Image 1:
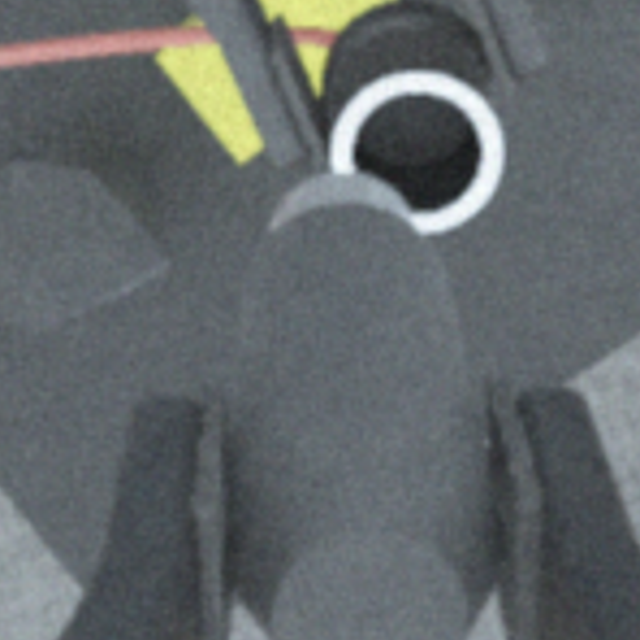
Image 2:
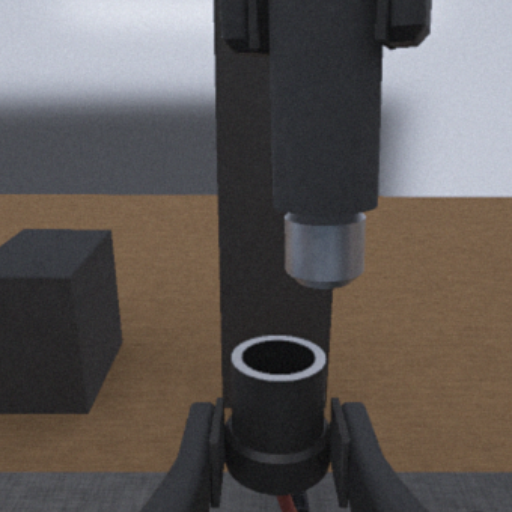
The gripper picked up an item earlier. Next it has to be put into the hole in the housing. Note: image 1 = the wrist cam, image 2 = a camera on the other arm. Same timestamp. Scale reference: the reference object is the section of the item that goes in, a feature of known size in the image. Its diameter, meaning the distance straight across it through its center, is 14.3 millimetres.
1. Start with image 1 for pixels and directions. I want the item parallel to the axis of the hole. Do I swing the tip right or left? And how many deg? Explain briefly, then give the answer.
Tip at (341, 232)
50 mm back along its center line: (365, 559)
If it were straight, that would be at (345, 572)
The difference has a component of 21.5 px right
At about 15.43 px/mm, that's 21.5 / 15.43 = 1.4 mm
Its back end leans asin(1.4 / 50) = 2° that way, so its tip points left
Final answer: right, 2 degrees
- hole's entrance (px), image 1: (417, 153)
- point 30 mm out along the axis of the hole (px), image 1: (436, 284)
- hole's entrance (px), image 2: (278, 356)
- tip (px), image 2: (324, 279)
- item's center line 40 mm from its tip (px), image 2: (325, 48)
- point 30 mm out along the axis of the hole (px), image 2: (280, 205)
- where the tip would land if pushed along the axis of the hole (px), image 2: (321, 361)
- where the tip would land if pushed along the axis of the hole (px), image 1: (340, 165)
